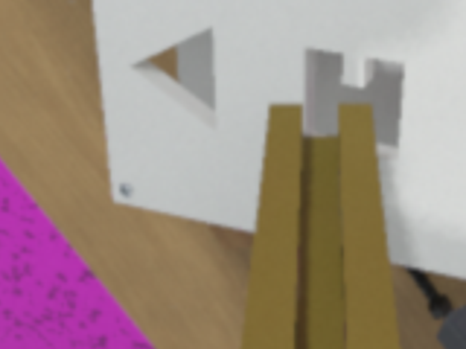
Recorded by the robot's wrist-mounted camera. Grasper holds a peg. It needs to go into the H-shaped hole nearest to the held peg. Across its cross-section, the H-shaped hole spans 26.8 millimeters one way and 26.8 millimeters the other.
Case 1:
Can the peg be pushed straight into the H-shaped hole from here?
No. Swing the peg's rear end 21° left, pivoting on its leading end. Move the peg 3 mm toward the top of the picture. Then push it straight in.
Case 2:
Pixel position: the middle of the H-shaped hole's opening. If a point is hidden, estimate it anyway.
(352, 105)
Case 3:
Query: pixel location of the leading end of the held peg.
(320, 150)
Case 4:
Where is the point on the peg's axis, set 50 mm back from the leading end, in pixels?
(320, 252)
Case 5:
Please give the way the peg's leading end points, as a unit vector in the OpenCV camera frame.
[0.00, -0.54, 0.84]
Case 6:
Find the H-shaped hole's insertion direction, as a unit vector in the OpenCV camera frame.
[0.36, -0.51, 0.78]
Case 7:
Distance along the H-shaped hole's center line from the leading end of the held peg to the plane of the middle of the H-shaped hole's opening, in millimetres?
22 mm
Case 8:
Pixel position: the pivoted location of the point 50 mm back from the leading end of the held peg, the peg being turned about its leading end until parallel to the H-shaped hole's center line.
(232, 246)
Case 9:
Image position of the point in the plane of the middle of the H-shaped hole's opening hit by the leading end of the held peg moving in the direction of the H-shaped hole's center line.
(350, 117)
